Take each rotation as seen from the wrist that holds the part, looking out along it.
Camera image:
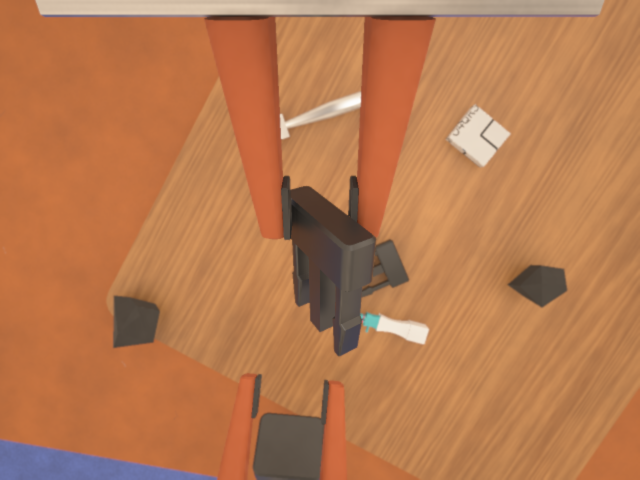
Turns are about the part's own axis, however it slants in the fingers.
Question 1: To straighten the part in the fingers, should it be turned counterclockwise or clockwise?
Clockwise
